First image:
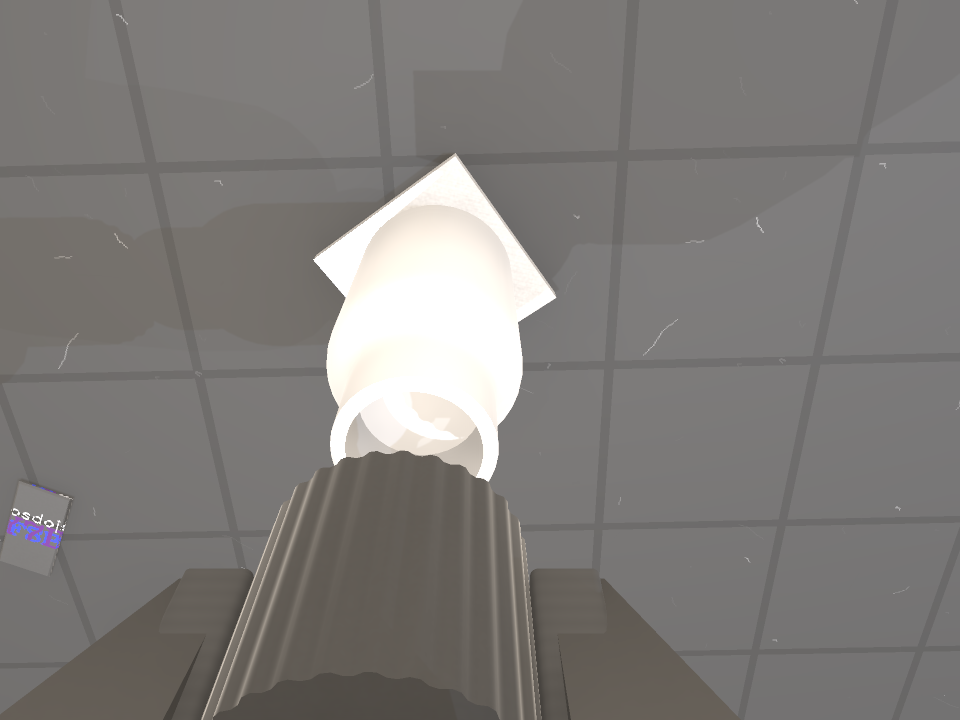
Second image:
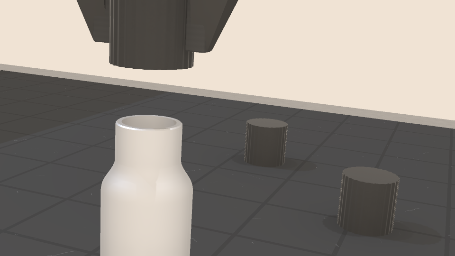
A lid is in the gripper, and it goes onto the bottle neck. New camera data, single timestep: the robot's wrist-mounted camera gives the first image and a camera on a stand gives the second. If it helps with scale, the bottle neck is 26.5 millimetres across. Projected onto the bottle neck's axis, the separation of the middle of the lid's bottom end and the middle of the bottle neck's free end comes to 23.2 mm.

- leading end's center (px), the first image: (399, 556)
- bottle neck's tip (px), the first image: (414, 451)
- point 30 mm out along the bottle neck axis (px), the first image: (395, 594)
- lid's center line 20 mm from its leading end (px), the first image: (381, 689)
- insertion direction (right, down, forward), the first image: [0.00, -0.46, 0.89]
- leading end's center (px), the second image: (151, 63)
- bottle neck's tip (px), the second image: (149, 121)
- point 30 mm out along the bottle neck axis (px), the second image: (151, 46)
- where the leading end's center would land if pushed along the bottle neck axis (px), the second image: (150, 121)
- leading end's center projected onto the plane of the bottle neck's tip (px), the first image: (412, 452)
